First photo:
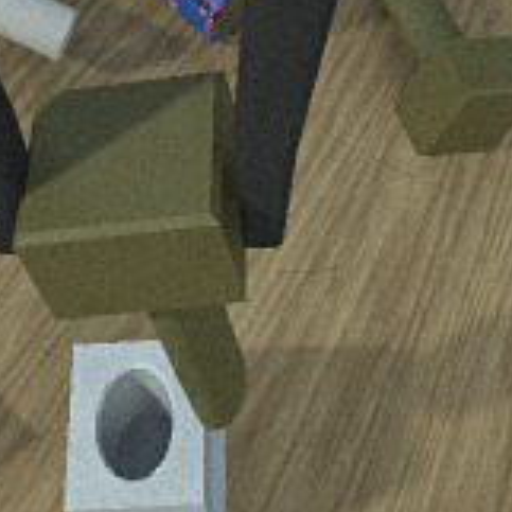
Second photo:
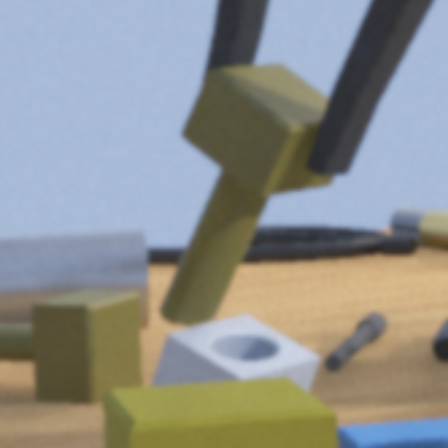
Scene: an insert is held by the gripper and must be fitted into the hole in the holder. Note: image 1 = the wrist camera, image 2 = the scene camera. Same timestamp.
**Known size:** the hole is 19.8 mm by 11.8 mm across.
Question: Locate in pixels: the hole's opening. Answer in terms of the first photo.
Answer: (135, 420)
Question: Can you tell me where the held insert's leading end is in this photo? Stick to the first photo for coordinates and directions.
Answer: (218, 383)
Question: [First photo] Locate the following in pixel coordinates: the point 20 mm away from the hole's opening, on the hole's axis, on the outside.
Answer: (117, 357)
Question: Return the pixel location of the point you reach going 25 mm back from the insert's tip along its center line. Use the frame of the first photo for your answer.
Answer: (182, 296)
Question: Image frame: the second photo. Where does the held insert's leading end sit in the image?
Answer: (187, 314)
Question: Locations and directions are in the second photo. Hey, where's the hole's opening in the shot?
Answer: (244, 345)
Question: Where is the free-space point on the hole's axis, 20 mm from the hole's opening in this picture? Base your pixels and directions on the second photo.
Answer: (271, 262)
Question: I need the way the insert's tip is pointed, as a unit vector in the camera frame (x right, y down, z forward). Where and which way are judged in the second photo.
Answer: [-0.37, 0.86, 0.35]
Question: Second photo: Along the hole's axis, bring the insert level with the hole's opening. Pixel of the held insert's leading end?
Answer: (184, 321)
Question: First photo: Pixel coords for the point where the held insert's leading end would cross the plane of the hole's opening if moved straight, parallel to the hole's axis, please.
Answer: (219, 388)
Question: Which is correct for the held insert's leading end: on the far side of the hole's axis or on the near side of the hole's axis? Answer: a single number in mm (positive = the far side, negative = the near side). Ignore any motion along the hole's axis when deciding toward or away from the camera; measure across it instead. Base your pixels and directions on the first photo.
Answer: 2.3
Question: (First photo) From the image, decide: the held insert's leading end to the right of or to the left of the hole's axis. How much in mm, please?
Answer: 14.0 mm right
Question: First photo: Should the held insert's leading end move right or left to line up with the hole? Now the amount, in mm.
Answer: 14.0 mm left
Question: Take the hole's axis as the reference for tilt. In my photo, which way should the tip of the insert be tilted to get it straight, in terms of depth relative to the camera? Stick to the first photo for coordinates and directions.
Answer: Away from the camera
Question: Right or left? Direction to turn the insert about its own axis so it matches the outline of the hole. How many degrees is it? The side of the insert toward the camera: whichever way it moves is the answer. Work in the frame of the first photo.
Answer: 2.6° right
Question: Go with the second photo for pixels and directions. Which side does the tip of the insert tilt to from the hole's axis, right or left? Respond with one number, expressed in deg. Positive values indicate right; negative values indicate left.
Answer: -6.0
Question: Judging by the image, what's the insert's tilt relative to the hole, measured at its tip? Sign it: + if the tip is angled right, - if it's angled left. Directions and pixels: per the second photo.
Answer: -6.0°
